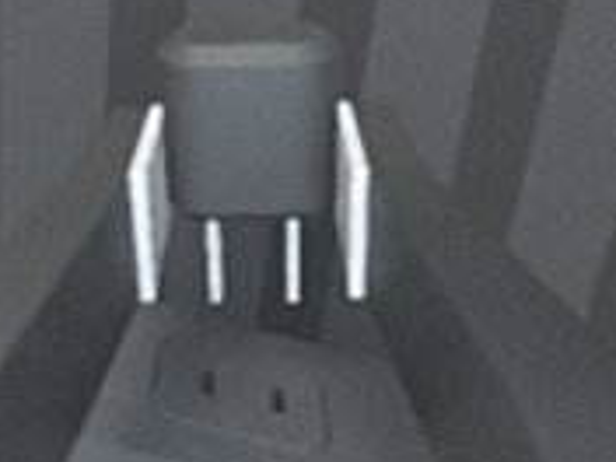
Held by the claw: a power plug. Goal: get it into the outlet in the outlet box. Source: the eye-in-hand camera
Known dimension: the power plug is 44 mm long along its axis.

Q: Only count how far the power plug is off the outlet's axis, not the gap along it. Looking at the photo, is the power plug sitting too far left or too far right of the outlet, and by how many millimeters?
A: Too far left, 3.6 mm

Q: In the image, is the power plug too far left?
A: Yes

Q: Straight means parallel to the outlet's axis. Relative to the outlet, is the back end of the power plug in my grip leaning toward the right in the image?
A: No

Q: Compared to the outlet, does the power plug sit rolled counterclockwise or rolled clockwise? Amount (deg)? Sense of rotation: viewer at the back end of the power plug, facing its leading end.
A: 0°

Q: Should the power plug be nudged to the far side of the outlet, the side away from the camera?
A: No

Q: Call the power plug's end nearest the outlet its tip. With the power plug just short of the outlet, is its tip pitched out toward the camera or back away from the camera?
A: Back away from the camera
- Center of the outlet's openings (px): (242, 390)
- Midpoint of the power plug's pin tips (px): (255, 293)
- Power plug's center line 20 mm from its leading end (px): (252, 183)
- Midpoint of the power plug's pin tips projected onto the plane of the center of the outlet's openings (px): (225, 376)
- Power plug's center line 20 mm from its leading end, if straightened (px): (292, 188)
